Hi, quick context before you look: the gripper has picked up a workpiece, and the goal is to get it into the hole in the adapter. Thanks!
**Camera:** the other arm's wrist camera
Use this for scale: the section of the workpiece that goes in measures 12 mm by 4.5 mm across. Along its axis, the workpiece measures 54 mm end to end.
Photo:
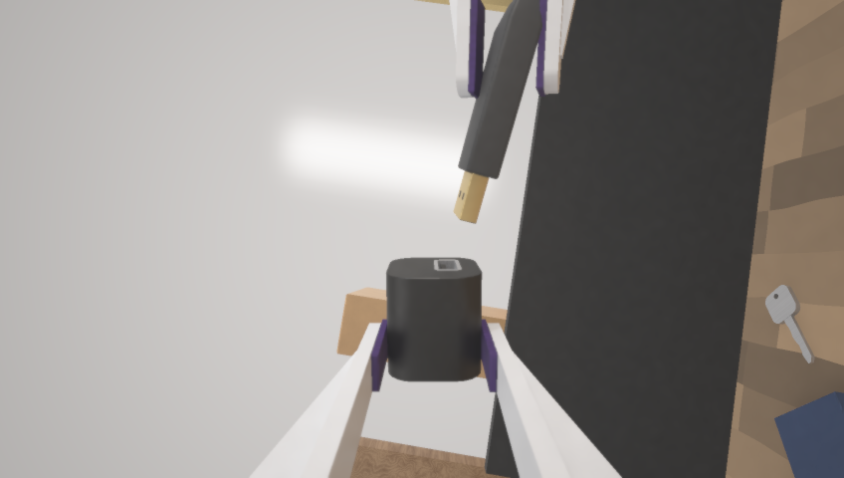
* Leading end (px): (463,218)
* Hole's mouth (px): (447,264)
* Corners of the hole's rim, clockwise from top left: (437,260), (454,260), (458,269), (438,269)
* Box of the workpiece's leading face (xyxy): [452, 212, 476, 224]
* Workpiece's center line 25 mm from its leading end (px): (490,123)
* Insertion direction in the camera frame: [0.01, 0.99, 0.14]
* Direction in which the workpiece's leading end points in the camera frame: [-0.25, 0.95, 0.20]
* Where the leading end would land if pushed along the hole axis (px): (463,265)

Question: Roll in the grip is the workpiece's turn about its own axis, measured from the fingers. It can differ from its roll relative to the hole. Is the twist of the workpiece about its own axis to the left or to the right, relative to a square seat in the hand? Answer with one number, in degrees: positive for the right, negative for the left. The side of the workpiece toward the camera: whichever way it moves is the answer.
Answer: 24

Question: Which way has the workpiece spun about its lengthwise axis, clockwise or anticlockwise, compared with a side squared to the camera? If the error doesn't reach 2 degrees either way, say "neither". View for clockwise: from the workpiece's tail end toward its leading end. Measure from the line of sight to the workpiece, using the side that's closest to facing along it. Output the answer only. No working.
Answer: Anticlockwise

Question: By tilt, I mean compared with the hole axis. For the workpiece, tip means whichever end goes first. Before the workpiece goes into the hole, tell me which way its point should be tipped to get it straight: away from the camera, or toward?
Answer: Toward

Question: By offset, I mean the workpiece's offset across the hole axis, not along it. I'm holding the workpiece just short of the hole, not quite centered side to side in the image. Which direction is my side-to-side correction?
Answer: Leftward.

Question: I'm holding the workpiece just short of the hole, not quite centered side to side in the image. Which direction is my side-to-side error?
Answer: Rightward.

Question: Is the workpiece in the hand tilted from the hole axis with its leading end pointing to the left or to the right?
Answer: Left

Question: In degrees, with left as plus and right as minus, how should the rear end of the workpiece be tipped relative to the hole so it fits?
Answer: +15°
